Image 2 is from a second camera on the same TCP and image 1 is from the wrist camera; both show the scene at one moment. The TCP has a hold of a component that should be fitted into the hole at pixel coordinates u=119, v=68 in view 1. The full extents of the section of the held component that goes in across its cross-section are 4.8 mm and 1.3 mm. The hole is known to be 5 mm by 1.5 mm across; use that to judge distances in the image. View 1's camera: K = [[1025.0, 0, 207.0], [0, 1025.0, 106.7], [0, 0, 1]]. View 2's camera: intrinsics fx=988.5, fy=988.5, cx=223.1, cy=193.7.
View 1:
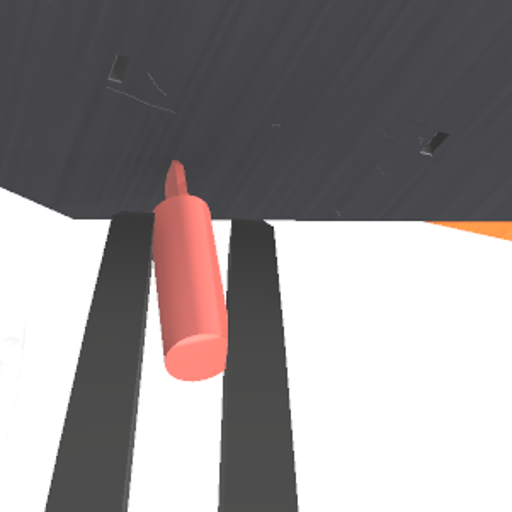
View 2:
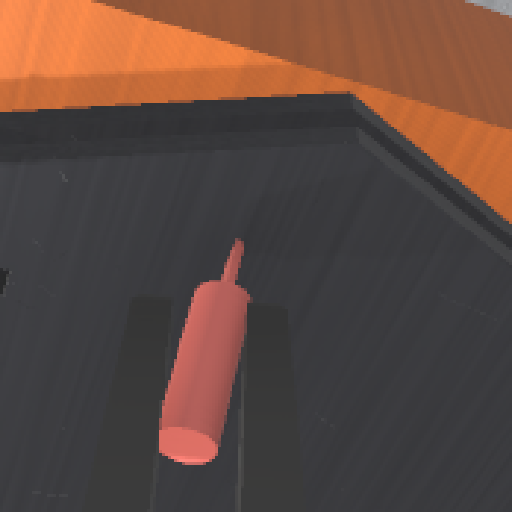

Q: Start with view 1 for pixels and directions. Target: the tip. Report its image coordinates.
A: (172, 168)

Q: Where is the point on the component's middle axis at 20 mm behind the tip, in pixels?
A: (188, 278)

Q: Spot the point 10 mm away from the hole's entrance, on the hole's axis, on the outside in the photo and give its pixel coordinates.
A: (109, 135)

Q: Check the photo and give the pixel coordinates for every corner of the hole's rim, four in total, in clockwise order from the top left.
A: (118, 55), (130, 58), (120, 81), (109, 79)

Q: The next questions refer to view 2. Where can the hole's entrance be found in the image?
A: (273, 352)

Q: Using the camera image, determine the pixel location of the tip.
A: (237, 246)

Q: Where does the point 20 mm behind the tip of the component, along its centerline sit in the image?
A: (206, 362)

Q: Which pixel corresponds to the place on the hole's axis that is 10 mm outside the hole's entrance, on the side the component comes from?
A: (274, 399)

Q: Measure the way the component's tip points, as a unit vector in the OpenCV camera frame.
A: [0.21, -0.72, 0.66]

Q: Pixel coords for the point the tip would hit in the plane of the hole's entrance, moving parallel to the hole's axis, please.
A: (237, 243)

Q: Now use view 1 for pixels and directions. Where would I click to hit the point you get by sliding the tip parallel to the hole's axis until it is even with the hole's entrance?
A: (172, 164)

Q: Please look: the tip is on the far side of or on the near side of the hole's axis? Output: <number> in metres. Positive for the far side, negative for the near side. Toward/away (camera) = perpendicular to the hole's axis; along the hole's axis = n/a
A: 0.0201

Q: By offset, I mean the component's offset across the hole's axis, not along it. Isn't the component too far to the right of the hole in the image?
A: Yes

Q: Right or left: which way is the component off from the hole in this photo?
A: It's off to the right.

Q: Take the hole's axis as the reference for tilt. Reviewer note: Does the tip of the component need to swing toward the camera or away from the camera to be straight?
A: The tip needs to swing 14.5° toward the camera.

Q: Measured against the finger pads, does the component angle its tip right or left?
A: Left

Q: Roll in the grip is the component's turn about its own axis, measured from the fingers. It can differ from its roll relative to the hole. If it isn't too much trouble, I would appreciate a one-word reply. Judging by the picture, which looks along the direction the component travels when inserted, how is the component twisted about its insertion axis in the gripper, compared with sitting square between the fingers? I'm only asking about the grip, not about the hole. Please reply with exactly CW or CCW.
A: CW

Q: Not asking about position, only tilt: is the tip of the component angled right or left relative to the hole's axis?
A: Left

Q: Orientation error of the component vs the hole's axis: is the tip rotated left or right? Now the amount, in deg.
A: 8.8° left

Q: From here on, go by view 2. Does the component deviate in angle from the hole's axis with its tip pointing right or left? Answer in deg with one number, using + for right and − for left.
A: 10.9

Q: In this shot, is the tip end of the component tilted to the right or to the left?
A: It's tilted to the right.

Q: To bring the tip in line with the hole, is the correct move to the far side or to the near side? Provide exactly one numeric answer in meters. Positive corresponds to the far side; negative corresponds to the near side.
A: 0.0212

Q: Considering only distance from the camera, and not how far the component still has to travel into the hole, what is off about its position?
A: It is too close to the camera
